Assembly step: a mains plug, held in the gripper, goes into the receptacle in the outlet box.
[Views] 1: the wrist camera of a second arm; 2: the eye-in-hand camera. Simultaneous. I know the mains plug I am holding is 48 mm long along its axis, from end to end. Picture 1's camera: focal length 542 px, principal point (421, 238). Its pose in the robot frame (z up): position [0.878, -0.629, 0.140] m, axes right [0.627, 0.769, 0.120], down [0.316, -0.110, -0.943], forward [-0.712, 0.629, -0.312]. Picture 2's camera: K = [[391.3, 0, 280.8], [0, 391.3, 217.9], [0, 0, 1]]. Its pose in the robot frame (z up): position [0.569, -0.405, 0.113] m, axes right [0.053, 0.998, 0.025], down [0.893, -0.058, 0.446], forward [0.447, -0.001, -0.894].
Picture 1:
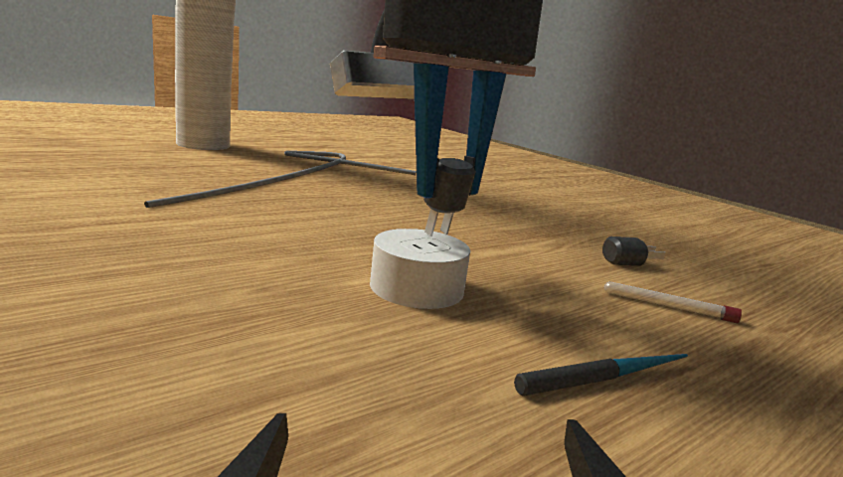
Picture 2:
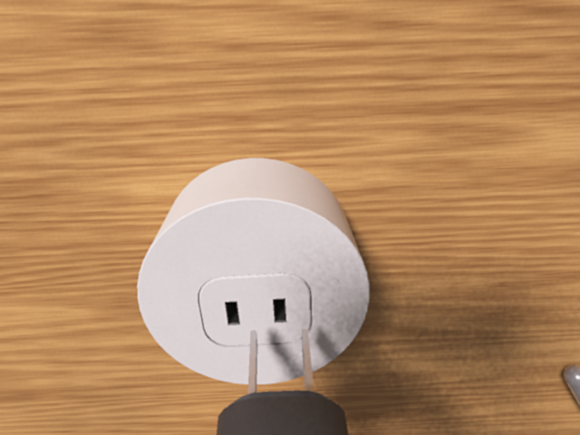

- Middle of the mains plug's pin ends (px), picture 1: (436, 233)
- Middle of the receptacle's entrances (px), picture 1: (425, 245)
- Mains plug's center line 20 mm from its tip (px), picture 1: (444, 205)
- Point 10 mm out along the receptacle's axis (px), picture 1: (427, 230)
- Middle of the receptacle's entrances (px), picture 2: (256, 312)
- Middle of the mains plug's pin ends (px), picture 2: (279, 336)
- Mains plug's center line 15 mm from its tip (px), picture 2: (281, 393)
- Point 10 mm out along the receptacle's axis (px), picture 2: (254, 339)
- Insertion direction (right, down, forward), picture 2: [-0.02, -0.45, 0.89]
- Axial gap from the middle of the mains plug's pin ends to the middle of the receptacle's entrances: 7.8 mm
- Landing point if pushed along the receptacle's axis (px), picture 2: (278, 315)
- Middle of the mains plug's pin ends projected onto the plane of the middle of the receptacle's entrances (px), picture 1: (434, 245)
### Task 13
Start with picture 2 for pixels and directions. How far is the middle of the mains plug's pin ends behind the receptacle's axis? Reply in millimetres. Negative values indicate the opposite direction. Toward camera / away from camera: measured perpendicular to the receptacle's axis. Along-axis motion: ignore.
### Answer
+1.3
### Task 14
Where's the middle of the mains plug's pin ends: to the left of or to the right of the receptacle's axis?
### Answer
Right
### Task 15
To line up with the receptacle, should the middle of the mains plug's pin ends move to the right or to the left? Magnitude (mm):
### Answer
Left, 6.1 mm
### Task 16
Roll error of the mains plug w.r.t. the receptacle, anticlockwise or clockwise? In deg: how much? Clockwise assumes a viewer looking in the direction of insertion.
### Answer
Clockwise, 2 deg
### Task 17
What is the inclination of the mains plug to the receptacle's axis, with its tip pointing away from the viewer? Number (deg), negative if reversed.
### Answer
-11
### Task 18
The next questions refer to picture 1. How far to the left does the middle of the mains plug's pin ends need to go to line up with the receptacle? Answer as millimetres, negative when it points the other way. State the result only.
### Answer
+5.6
